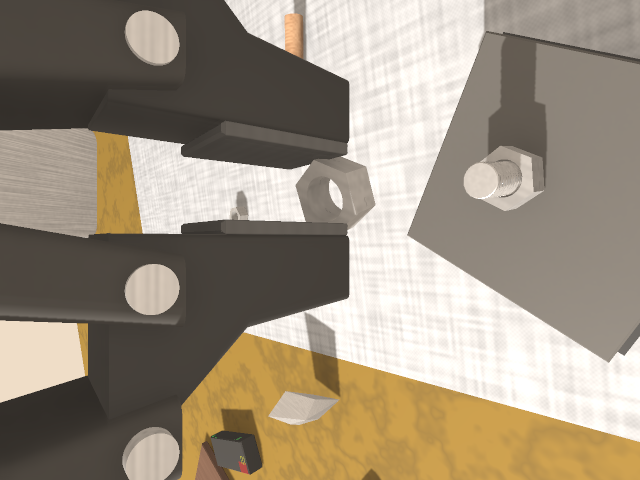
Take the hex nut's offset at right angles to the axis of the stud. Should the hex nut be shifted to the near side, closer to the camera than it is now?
Yes

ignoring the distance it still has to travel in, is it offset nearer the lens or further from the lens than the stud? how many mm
further from the lens, 11.6 mm

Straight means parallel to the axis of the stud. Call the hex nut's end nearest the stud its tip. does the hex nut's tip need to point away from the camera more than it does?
no

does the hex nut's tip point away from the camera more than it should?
yes

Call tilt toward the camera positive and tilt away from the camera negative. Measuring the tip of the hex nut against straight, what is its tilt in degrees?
-6°

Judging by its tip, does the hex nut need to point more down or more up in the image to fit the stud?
down

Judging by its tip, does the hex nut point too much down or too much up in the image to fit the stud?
up
